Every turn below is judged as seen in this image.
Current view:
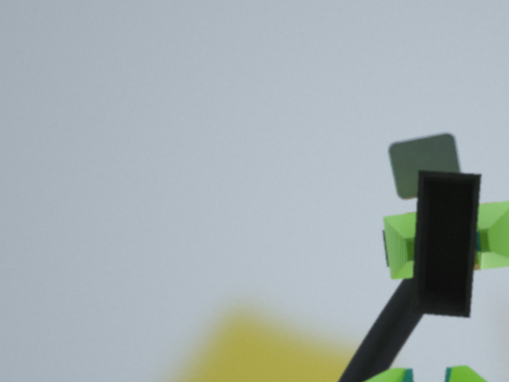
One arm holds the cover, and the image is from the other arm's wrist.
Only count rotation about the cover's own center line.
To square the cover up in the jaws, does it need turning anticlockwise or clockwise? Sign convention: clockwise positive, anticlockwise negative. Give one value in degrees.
-11
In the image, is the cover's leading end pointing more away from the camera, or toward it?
Toward
